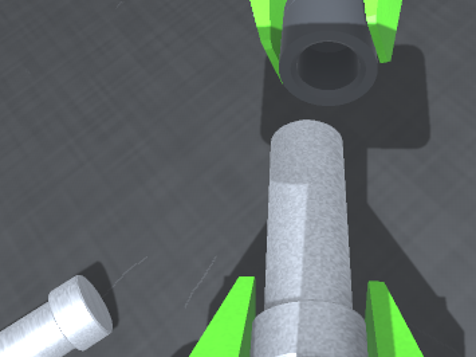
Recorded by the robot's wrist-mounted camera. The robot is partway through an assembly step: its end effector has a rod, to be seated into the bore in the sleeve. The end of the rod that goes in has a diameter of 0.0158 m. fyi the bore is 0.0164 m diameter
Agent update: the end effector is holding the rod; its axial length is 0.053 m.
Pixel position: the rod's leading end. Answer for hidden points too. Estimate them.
(306, 137)
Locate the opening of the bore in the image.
(328, 70)
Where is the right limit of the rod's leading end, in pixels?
(333, 137)
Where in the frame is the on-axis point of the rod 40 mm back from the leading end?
(308, 306)
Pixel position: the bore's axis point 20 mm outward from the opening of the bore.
(327, 126)
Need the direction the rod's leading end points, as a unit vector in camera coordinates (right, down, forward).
[-0.02, -0.71, 0.70]
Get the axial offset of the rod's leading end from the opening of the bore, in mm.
27.0 mm
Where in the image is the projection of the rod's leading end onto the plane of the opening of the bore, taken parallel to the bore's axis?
(309, 59)
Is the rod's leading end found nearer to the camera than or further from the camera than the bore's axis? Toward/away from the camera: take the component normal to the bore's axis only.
Nearer
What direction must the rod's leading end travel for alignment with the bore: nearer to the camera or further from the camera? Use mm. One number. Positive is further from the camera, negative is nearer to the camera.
3.3
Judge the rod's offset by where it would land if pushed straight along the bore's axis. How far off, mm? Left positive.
4.8 mm
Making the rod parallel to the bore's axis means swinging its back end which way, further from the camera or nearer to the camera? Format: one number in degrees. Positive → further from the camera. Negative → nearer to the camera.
-2.9
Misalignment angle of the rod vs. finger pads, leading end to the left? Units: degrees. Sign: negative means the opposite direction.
2.6
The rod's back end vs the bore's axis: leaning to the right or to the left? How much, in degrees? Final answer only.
Right, 2.0°
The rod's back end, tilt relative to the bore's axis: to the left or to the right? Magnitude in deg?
Right, 2.0°
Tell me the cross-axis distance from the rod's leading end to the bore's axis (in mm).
5.8 mm
